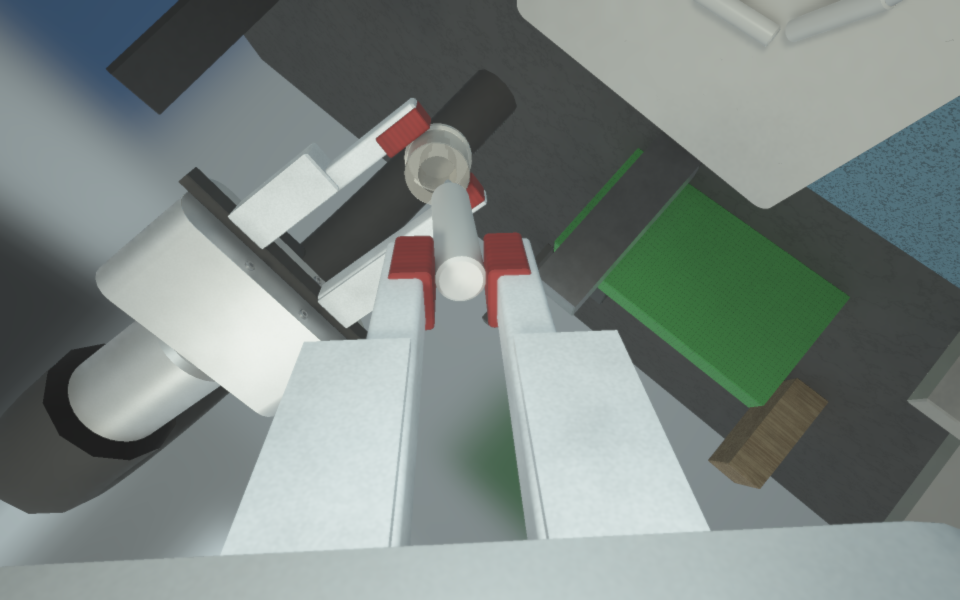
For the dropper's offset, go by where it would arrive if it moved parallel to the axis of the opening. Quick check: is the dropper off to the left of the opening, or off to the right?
It's off to the right.

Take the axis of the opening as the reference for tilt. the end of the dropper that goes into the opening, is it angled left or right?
left

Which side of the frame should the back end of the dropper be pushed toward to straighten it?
Left

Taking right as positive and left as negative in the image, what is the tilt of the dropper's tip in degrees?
-3°

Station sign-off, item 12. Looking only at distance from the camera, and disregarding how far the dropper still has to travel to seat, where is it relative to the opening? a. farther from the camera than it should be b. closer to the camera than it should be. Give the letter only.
b

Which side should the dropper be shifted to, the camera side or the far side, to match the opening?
The far side, 3 mm.
